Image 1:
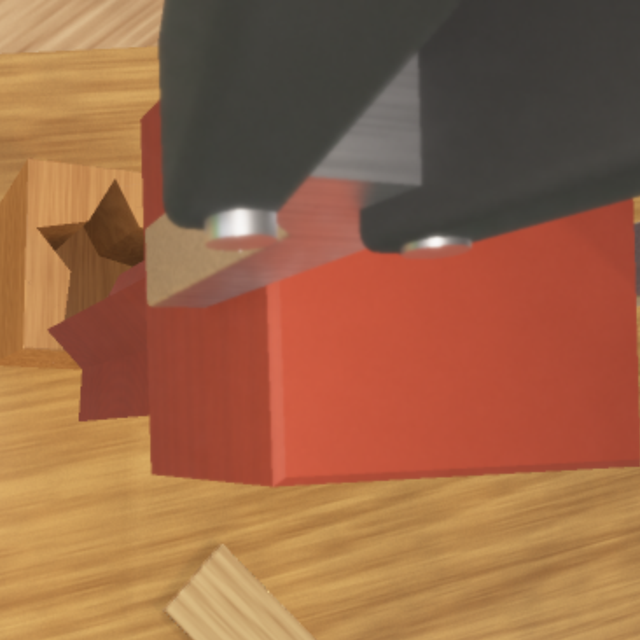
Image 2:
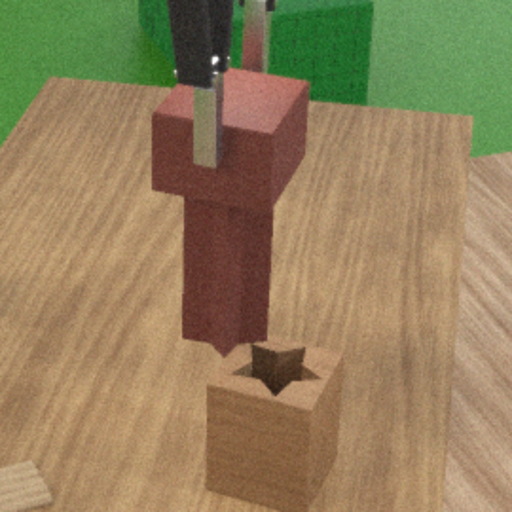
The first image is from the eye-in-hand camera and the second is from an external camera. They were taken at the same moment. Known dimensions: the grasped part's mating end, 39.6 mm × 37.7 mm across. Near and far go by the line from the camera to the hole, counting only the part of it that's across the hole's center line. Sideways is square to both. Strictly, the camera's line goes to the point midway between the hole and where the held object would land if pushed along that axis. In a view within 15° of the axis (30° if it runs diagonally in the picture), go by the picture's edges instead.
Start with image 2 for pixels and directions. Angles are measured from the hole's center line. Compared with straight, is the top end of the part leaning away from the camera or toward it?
Toward
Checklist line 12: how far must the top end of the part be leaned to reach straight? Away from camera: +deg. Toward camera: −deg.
2°
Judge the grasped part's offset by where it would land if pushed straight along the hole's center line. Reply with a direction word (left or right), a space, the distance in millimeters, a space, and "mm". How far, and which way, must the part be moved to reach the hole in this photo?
right 25.0 mm
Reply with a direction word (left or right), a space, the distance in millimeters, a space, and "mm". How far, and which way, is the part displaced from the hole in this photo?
left 25.0 mm
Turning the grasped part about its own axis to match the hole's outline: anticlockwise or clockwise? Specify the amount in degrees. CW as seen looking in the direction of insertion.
3° clockwise
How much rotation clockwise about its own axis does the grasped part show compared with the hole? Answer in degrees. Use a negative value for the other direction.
-3
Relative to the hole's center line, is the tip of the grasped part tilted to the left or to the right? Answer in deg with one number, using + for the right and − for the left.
-1
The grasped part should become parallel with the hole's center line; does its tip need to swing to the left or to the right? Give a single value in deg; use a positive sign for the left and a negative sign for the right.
-1
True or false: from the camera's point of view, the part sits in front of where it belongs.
False
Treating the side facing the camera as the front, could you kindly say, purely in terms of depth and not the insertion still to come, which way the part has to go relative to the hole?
Toward the front
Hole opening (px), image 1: (113, 260)
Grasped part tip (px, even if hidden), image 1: (120, 355)
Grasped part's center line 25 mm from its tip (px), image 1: (155, 345)
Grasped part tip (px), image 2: (224, 333)
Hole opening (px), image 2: (276, 367)
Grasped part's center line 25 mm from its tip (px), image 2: (226, 289)
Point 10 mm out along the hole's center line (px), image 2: (277, 350)
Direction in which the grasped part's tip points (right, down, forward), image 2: [-0.02, 0.85, 0.52]
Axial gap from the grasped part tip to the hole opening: 0.0114 m
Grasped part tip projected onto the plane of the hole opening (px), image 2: (224, 353)
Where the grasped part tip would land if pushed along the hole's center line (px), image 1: (107, 359)
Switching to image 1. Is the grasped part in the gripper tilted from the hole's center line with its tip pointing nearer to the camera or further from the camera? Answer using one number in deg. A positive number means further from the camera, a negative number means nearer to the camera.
-2
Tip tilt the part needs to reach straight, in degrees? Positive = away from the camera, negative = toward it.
+2°
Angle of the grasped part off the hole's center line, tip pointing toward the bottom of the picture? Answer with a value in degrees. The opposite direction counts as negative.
0
